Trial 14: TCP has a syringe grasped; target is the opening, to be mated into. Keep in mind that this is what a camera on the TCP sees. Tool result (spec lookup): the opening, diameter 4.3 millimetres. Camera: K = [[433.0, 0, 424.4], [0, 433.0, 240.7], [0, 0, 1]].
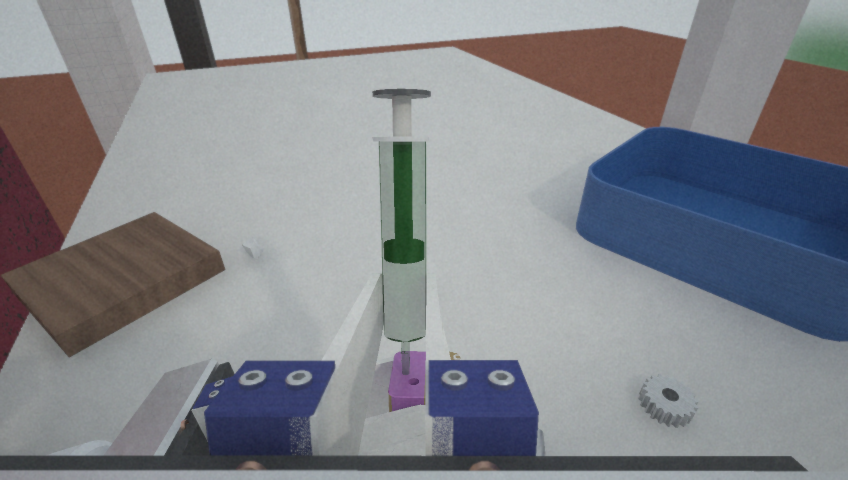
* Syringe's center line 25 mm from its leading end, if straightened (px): [404, 317]
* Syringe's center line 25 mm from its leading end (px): [405, 314]
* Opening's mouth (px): [413, 381]
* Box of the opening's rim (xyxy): [408, 378, 419, 385]
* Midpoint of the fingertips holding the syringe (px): [405, 294]
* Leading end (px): [405, 373]
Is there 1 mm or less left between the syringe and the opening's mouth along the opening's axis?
Yes
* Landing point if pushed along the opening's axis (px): [405, 373]
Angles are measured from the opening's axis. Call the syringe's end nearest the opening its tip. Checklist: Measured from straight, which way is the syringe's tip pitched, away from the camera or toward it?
The tip is pitched 5.4° toward the camera.
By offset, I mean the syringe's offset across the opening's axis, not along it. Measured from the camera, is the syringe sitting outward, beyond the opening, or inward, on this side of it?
Outward
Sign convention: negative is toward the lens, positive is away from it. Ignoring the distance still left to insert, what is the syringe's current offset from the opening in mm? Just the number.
5
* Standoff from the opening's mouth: 0 mm
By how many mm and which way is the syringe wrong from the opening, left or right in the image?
3 mm left
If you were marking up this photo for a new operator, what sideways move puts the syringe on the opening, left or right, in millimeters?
Right, 3 mm
